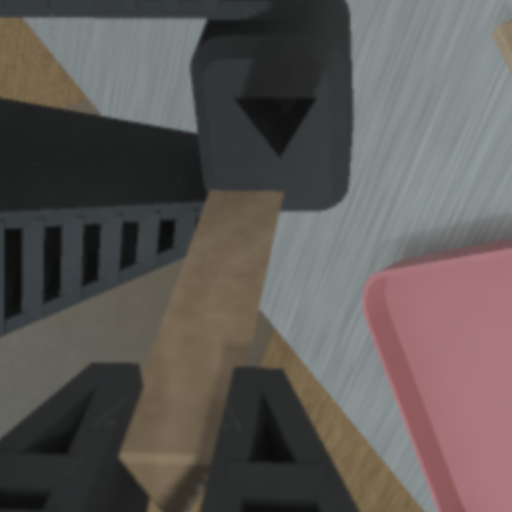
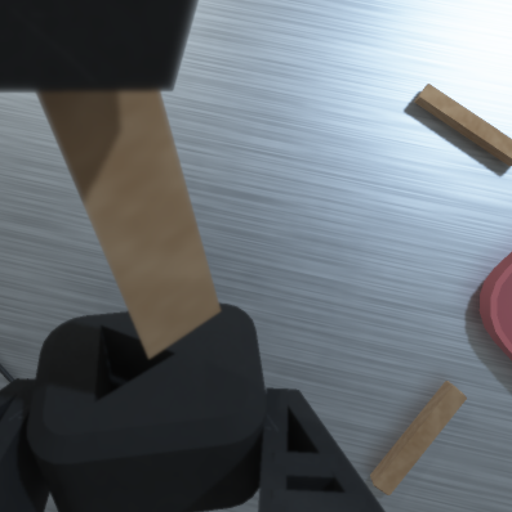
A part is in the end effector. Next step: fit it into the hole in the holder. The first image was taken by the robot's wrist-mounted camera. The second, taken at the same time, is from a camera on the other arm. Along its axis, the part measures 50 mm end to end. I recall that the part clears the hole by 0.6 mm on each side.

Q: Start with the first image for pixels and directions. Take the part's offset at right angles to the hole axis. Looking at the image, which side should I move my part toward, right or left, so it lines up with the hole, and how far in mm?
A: Right, 1.3 mm
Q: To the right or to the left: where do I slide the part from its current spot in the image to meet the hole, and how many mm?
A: To the right, 1.3 mm
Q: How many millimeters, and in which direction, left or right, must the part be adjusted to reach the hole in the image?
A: 1.3 mm, right
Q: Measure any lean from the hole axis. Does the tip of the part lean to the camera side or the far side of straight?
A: It leans to the far side, by 8.3°.
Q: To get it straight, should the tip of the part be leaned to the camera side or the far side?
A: Lean it 8.3° to the camera side.
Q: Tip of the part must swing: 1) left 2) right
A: 1
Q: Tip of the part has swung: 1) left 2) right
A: 2
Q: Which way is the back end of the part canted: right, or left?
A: It's canted left.
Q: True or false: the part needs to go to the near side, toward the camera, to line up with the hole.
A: True
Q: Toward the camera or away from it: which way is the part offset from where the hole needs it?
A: Away
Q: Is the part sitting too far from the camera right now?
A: Yes
